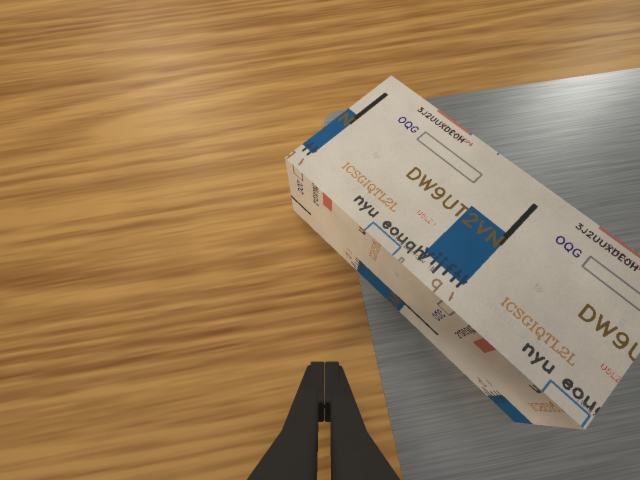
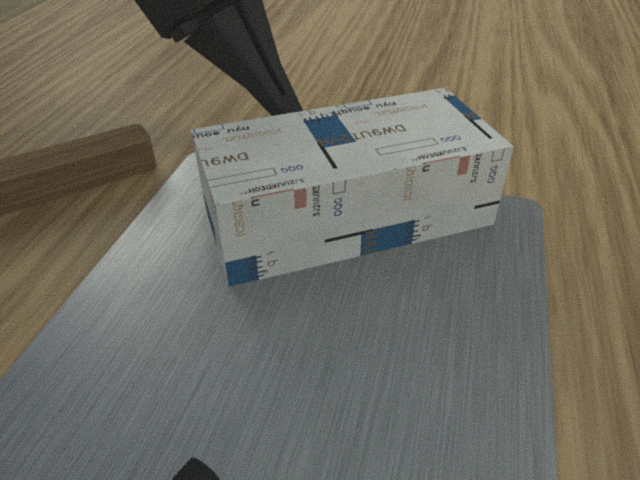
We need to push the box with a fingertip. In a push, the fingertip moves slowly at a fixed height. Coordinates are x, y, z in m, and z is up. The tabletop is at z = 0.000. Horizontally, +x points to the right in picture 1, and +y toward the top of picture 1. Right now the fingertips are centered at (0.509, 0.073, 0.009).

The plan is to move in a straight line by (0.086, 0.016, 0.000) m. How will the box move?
It slides, and turns counterclockwise by about 20° (seen from above).
